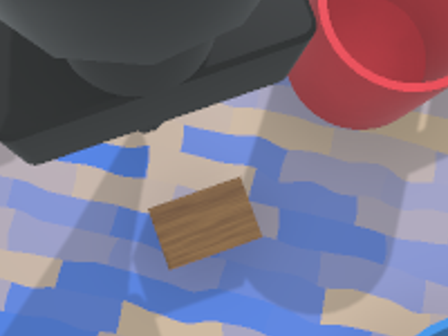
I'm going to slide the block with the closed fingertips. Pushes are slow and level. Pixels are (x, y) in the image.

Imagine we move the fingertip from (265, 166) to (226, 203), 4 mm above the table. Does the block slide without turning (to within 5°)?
Yes
